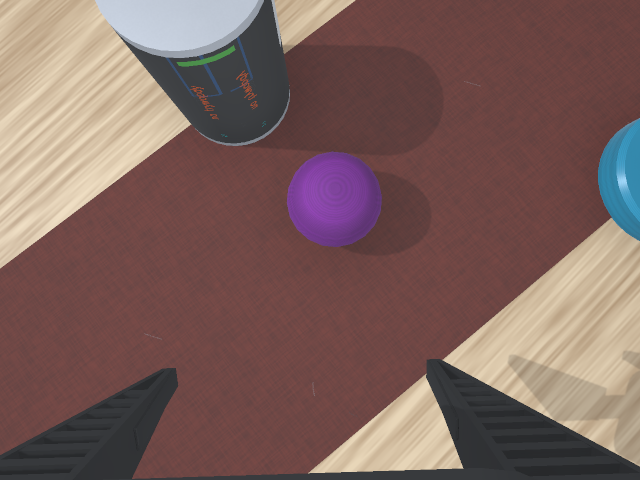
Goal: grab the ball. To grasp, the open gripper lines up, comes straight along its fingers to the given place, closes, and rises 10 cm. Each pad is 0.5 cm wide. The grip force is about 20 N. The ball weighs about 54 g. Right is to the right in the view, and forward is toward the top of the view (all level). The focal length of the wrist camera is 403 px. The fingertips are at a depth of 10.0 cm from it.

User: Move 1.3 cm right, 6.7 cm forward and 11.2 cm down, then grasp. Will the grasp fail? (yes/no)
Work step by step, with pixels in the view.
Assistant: Open fingertips: (280, 204) and (394, 199)
Their height above the table: 4.8 cm
Way in: clear.
The fingers overlap it by 0.8 cm from their tips.
They meet a corner or a slope.
That's too steep for friction to hold.
Answer: yes

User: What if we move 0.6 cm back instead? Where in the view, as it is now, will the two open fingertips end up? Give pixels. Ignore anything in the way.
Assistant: (176, 401) and (427, 392)

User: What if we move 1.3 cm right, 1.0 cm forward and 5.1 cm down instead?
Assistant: (261, 318) and (425, 313)

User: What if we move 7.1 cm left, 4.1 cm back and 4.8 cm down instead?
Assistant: (23, 466) and (196, 460)

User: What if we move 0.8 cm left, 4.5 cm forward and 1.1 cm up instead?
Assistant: (134, 191) and (398, 181)
